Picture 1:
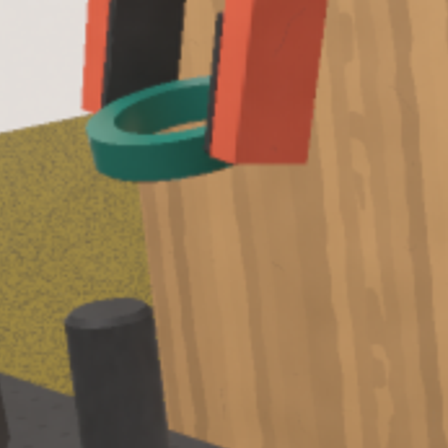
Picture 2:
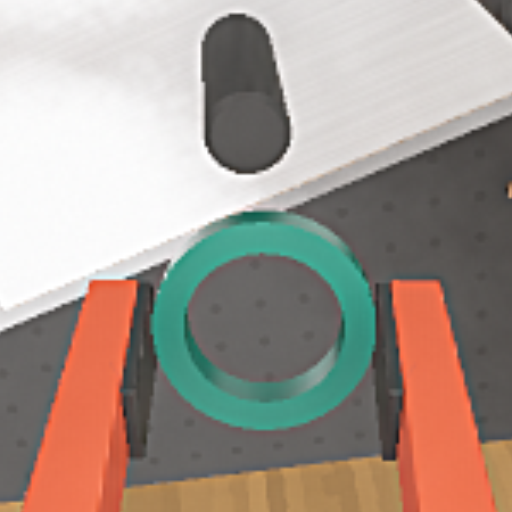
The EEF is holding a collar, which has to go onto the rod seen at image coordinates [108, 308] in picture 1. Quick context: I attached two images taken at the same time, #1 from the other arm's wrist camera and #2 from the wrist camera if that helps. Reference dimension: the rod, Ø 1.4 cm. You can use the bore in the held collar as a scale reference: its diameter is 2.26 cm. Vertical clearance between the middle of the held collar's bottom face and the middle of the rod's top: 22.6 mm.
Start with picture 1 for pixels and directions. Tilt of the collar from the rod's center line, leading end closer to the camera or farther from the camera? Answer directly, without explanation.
farther
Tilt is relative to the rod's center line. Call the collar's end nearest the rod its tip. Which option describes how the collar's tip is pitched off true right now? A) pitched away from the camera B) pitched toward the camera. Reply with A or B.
A
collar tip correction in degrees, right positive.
-6
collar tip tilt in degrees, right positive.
6
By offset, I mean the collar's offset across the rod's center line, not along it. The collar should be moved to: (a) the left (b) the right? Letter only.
a
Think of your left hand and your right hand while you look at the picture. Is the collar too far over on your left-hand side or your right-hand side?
It's too far over on the right-hand side.
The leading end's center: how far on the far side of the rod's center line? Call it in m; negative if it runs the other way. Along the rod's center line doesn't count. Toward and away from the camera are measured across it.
0.0096
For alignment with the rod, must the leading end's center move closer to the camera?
yes
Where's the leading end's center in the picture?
[192, 144]
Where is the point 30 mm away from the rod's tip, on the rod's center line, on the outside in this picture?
[83, 120]
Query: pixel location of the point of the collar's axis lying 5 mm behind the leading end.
[185, 115]
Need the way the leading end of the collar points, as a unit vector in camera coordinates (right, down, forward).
[0.16, 0.91, 0.39]
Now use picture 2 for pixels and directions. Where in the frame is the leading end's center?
[264, 312]
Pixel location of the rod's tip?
[247, 136]
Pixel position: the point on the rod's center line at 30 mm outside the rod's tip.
[258, 218]
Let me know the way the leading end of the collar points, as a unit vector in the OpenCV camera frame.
[0.01, -0.31, 0.95]
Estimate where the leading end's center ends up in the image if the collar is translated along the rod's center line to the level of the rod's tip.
[256, 242]
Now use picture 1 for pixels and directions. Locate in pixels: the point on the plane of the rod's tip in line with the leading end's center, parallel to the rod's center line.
[207, 280]
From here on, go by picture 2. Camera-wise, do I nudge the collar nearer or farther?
nearer
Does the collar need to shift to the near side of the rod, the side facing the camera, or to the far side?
near
